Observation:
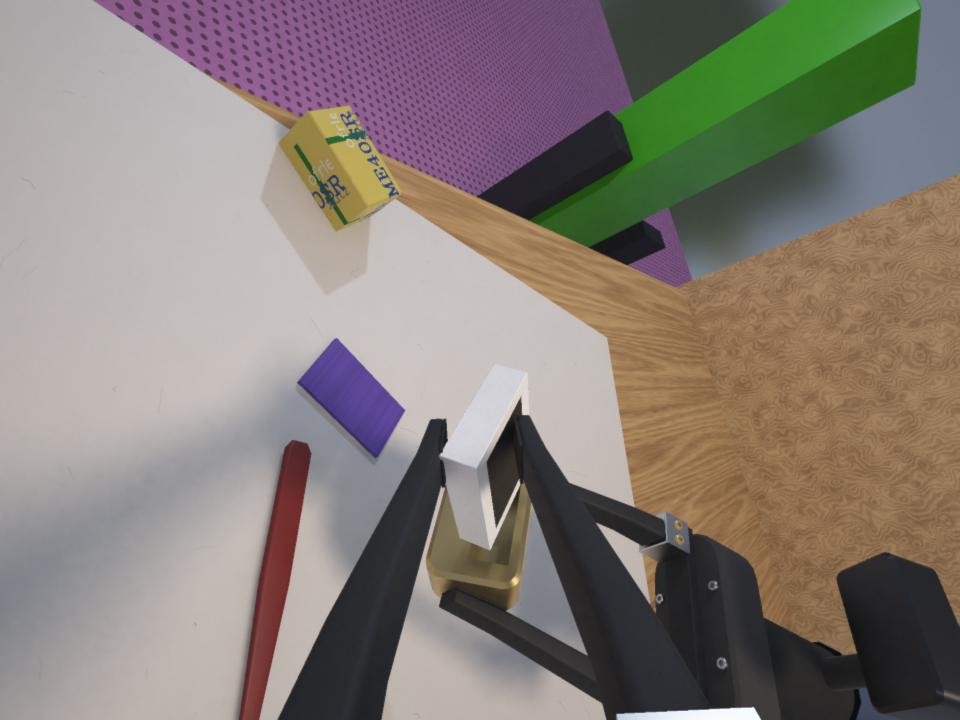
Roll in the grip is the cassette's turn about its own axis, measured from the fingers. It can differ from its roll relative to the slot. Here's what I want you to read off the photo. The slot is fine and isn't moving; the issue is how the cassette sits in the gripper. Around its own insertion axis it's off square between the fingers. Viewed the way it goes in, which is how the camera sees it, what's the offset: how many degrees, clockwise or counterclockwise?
27 degrees clockwise
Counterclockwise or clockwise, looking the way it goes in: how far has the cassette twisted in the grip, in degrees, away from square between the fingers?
clockwise, 27 degrees
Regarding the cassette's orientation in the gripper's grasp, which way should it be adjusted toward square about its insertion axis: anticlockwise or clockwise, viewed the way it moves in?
Anticlockwise
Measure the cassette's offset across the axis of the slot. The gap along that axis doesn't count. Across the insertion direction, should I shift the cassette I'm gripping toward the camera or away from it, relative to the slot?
I should shift it away from the camera.
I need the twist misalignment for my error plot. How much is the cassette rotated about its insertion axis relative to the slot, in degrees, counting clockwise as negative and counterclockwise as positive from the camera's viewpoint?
-14°
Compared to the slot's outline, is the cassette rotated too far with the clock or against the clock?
with
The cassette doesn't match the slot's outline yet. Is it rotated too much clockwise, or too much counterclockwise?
It's rotated too much clockwise.
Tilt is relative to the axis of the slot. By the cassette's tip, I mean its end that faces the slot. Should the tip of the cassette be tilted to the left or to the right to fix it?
The tip should be tilted to the left.
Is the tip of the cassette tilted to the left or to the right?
The tip is tilted to the right.
